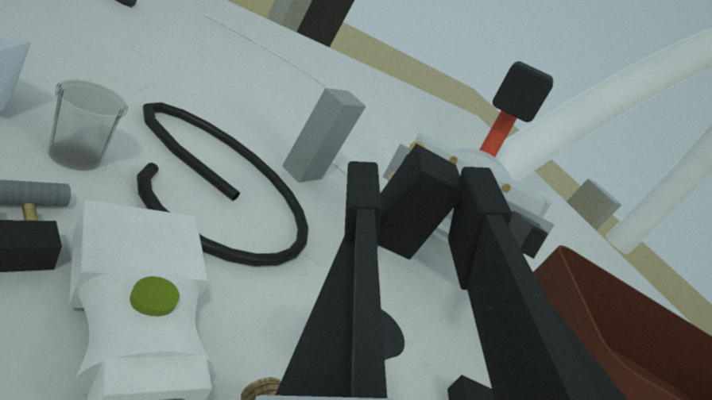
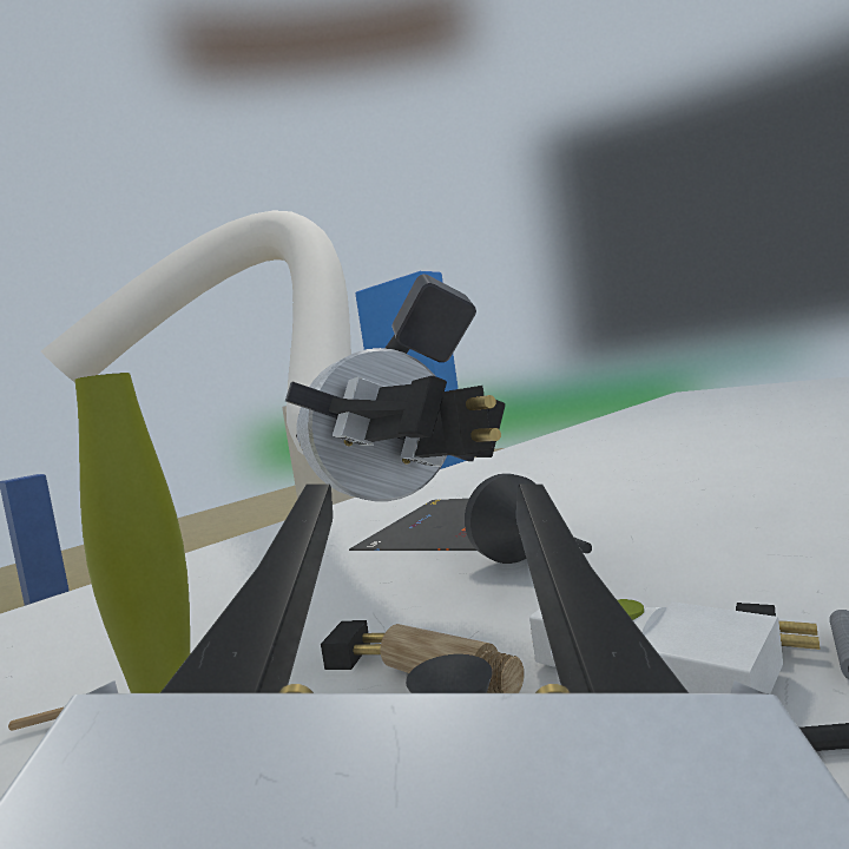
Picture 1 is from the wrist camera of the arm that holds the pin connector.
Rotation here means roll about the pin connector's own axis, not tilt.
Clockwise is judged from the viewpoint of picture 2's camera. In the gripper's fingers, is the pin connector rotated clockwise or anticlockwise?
anticlockwise
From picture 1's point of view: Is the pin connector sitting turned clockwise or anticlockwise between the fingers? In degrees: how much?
27° clockwise
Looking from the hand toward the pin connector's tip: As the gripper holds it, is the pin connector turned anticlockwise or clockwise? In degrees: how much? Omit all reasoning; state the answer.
27° clockwise
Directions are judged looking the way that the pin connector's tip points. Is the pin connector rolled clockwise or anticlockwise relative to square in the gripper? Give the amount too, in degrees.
27° clockwise
